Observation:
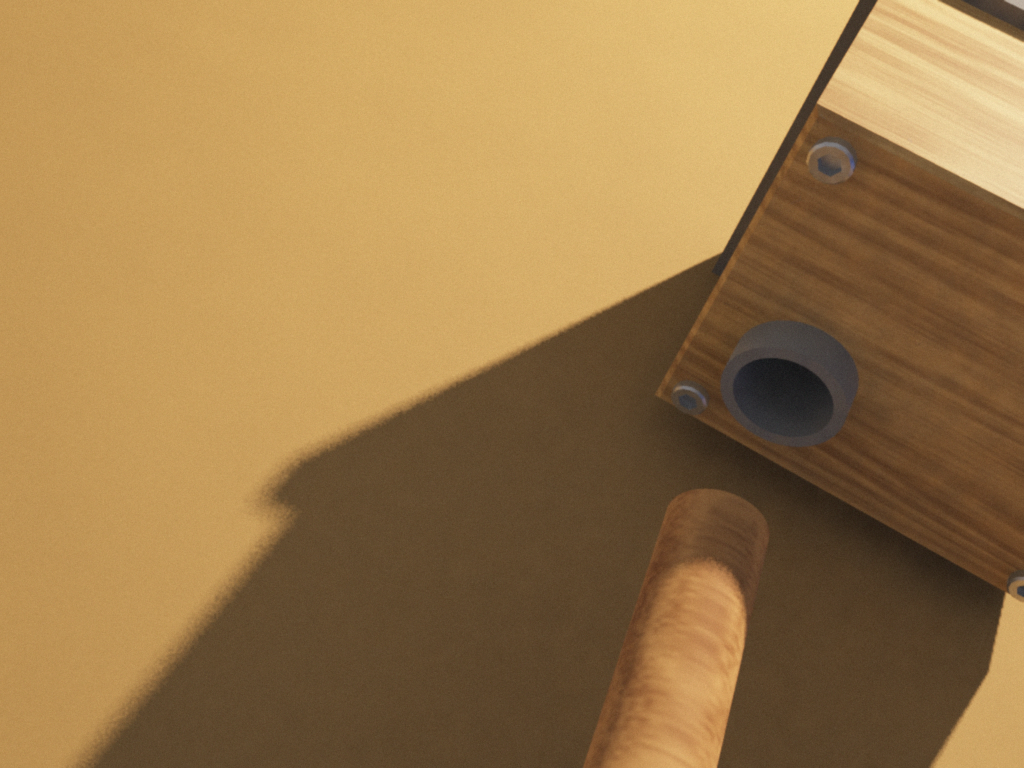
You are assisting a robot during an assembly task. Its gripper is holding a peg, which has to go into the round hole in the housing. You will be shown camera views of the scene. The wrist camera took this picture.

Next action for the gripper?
Swing the peg's rear end 7° left and 3° away from the camera, pivoting on its tip. Move the peg 0.7 mm right and 0.9 mm away from the camera. Then slide it straight in.

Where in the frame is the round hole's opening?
(782, 398)

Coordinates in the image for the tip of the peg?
(716, 525)

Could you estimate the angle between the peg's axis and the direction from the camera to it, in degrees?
49°

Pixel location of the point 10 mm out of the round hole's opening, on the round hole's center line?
(762, 440)

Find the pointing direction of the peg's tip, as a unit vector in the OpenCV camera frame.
[0.33, -0.64, 0.69]

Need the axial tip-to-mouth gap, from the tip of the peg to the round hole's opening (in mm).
29.2 mm

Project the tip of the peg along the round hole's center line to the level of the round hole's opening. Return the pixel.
(779, 392)

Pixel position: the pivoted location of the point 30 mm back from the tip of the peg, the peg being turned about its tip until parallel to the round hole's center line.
(633, 702)
